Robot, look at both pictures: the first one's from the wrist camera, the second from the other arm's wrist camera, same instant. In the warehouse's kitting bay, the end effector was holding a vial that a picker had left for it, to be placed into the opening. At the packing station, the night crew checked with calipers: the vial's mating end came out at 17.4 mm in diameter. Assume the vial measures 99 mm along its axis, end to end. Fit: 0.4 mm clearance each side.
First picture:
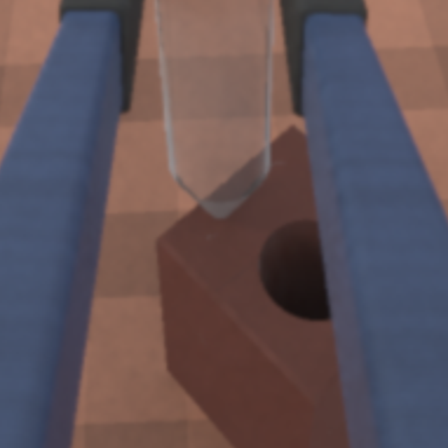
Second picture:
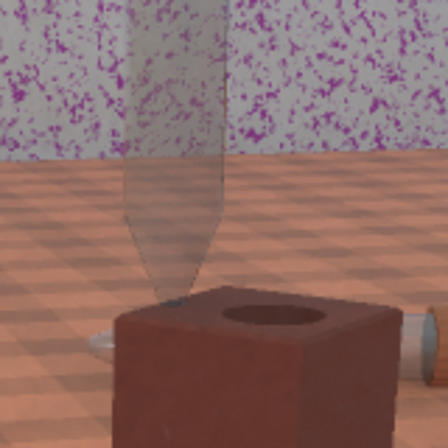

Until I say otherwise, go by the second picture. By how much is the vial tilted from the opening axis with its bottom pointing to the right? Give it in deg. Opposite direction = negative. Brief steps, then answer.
Bottom at [171, 304]
30 mm back along its center line: [174, 128]
If it were straight, that would be at [176, 128]
The difference has a component of 2.1 px to the left
At about 5.86 px/mm, that's 2.1 / 5.86 = 0.4 mm
Its upper end leans asin(0.4 / 30) = 1° that way, so its bottom points to the right
=> +1
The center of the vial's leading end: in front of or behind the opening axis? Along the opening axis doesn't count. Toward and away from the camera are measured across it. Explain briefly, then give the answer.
The second picture: bottom at [171, 304], opening at [273, 314]
The first picture: bottom at [220, 207], opening at [311, 268]
Let g be the gap along the axis, d the offset away from the second picture's camera, and s the offset to the right in the second picture
s ≈ -17.9 mm
In the second picture it looks 1.4 mm out along the axis: 0.98 g + 0.19 d + 0.01 s = 1.4
In the first picture it looks 7.2 mm out along the axis: 0.48 g + 0.87 d - 0.07 s = 7.2
Solving: g = 0.3 mm, d = 6.7 mm
=> Behind
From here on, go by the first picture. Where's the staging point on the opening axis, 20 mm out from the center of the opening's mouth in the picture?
[318, 203]
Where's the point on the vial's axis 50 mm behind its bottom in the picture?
[214, 21]
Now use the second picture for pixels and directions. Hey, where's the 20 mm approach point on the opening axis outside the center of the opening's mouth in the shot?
[279, 196]
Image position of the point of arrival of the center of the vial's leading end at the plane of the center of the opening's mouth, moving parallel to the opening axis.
[171, 305]
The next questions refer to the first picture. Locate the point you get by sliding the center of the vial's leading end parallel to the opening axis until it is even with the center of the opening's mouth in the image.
[220, 207]
